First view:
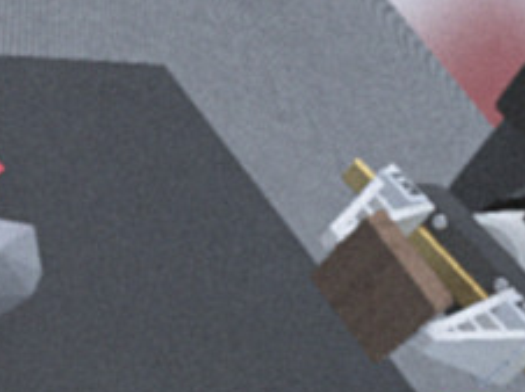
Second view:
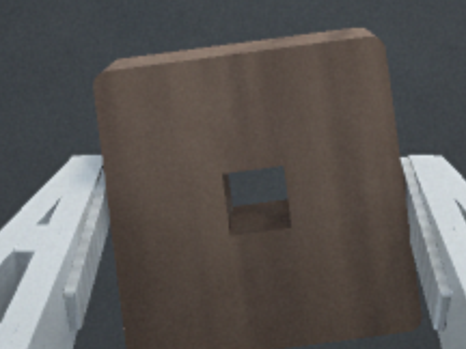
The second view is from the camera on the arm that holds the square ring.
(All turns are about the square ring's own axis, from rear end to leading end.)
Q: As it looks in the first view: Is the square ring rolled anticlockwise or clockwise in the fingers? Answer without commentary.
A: clockwise
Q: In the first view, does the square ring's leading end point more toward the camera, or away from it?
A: toward
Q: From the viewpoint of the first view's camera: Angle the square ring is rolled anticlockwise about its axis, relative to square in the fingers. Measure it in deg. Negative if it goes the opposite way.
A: -8
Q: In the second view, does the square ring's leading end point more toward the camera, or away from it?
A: away
